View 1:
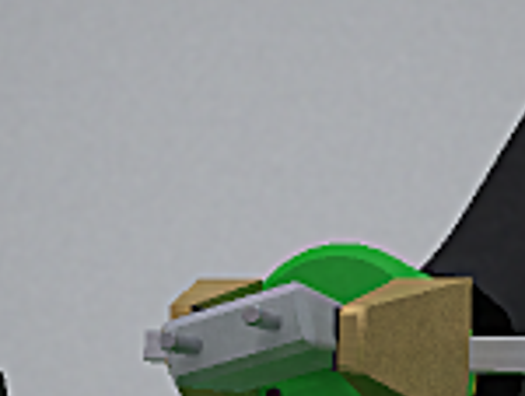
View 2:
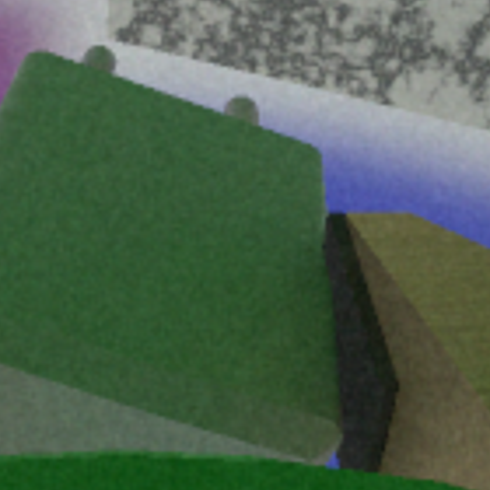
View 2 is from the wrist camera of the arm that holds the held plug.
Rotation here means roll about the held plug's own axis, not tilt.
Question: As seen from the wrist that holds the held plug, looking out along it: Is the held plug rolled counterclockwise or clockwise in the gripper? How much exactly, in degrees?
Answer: clockwise, 18 degrees
